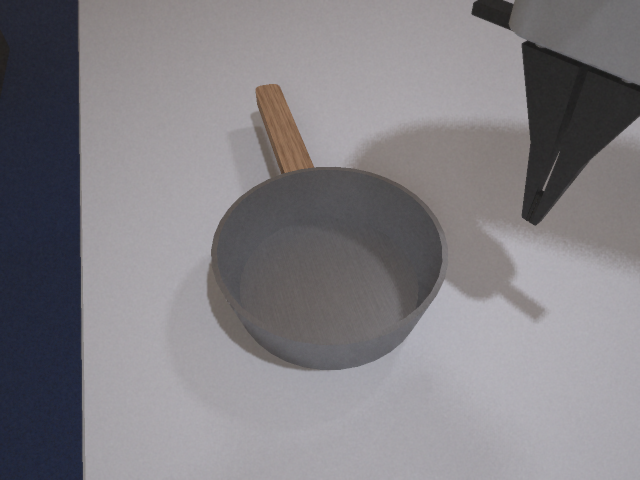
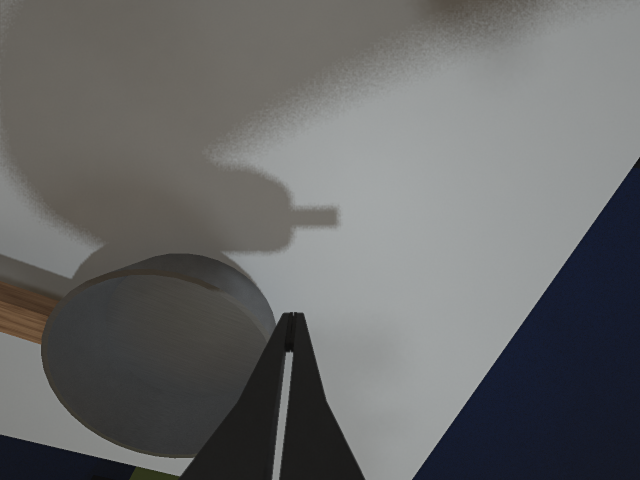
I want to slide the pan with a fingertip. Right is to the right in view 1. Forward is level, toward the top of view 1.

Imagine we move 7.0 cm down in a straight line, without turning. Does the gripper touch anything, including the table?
No
